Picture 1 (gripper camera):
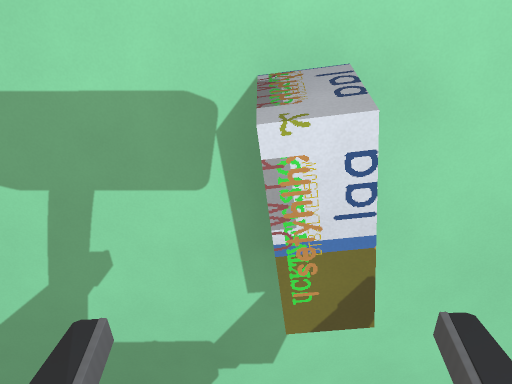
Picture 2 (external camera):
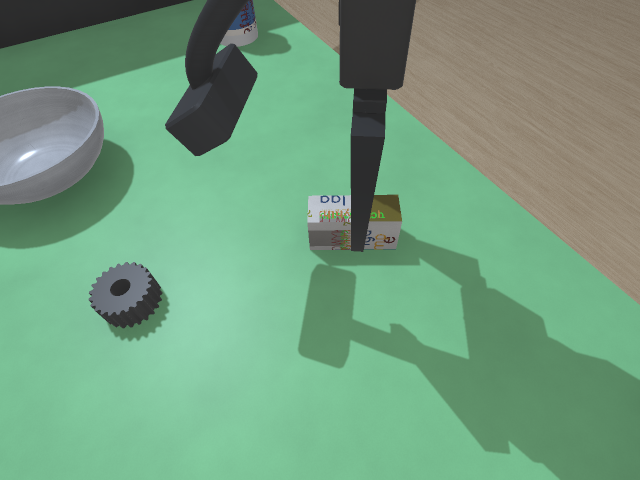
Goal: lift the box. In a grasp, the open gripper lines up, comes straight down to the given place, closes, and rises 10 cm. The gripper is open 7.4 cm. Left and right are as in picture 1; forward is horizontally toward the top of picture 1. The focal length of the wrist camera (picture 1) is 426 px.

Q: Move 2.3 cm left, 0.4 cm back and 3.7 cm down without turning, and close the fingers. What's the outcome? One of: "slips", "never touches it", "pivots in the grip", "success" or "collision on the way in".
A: collision on the way in

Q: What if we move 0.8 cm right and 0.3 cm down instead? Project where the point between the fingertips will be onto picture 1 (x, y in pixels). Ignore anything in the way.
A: (305, 314)

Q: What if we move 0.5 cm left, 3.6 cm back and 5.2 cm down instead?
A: (253, 281)
